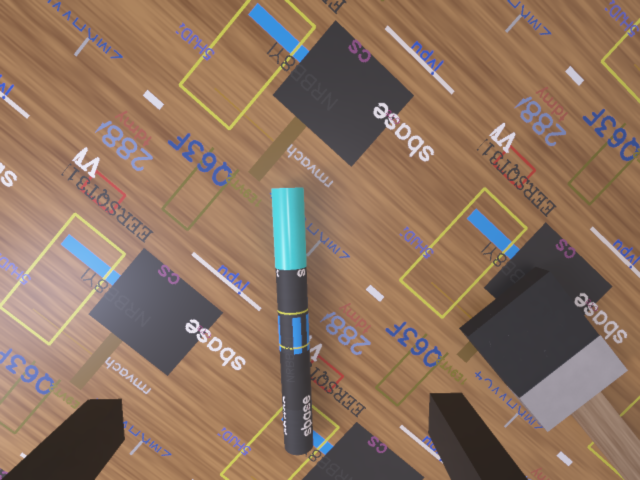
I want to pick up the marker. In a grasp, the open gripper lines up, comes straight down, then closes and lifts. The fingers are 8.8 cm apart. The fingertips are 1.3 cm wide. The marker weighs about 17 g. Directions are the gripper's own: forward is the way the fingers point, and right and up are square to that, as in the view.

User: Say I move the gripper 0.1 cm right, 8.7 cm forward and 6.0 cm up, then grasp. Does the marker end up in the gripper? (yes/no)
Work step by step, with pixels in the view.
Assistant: Open fingertips: (206, 202) and (380, 201)
Their height above the table: 0.7 cm
Way in: clear.
The fingers overlap it by 1.0 cm from their tips.
Width at the pads: 1.5 cm
Once gripped, the pads press on it head-on.
Weight: about 17 g
Center of mass: (293, 321), 6.3 cm horizontally from the middle of where it's gripped
The pads can hold that.
Answer: yes
